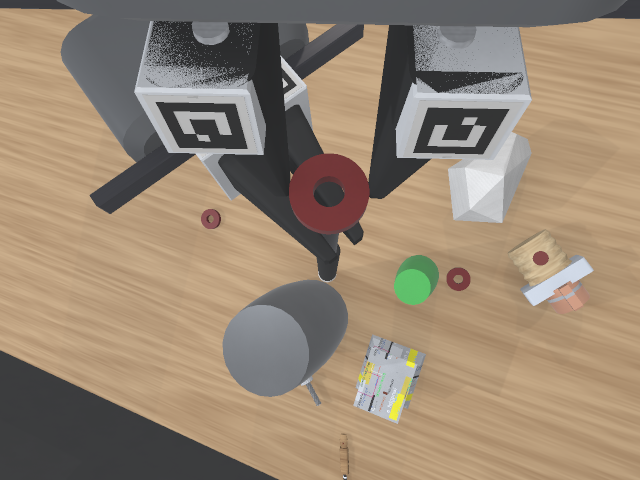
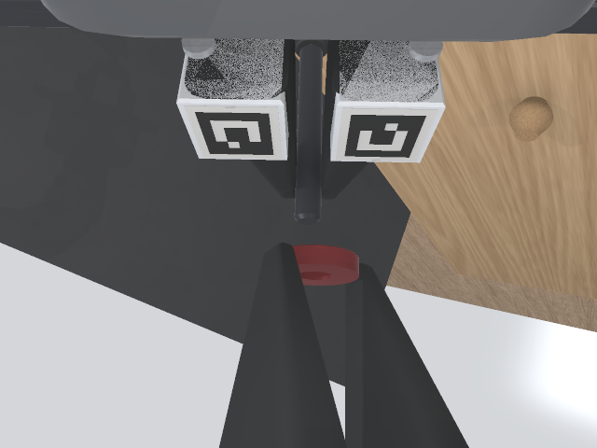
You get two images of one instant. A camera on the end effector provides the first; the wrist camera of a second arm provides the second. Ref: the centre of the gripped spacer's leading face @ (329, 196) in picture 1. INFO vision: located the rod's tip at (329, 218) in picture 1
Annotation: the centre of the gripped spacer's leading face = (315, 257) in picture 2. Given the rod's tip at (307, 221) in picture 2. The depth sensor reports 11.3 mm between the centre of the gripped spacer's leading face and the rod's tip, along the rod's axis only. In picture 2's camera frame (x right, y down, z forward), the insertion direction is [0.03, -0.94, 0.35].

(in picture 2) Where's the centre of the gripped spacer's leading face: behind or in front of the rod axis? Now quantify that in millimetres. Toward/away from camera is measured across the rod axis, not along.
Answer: in front, 3.1 mm
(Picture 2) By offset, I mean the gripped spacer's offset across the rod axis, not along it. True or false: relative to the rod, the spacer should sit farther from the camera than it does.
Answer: True
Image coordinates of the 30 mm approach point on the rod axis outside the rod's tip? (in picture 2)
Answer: (305, 331)
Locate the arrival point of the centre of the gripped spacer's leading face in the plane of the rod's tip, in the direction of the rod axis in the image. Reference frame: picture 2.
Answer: (316, 217)
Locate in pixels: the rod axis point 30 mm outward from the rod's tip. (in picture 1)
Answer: (329, 190)
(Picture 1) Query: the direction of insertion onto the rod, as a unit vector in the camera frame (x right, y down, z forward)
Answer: [0.01, 0.19, 0.98]
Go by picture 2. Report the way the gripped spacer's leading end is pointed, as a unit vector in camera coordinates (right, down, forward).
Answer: [0.04, -0.93, 0.36]
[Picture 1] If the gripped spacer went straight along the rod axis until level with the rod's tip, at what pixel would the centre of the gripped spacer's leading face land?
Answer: (328, 206)
